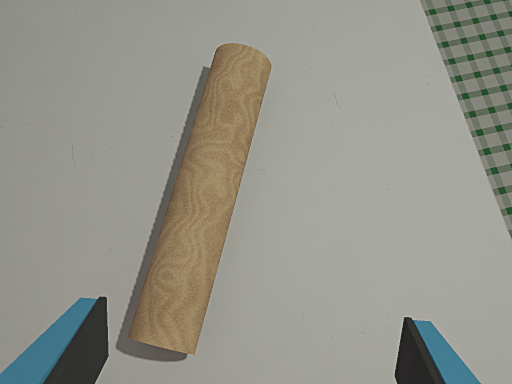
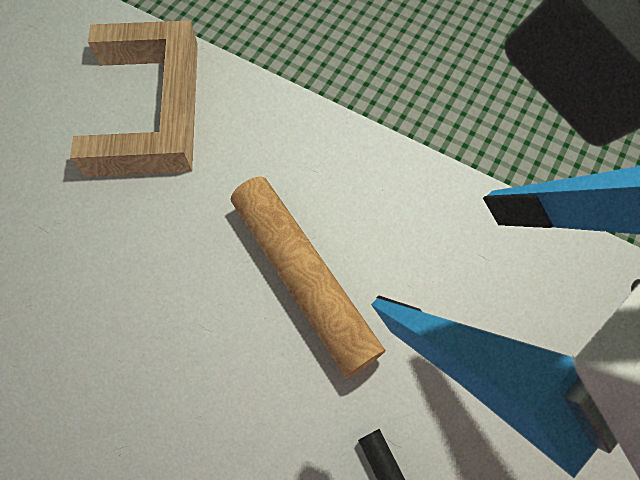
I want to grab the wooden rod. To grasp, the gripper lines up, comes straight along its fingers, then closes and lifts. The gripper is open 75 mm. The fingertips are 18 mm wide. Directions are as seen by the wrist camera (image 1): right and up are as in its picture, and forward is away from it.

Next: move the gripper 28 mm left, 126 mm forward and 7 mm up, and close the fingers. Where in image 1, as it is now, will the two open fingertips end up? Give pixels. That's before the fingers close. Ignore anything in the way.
(124, 246) and (272, 256)

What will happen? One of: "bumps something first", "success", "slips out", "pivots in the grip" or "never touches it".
success

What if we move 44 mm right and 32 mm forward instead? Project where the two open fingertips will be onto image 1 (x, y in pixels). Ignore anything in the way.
(275, 300) and (509, 315)

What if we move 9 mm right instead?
(142, 326) and (432, 346)
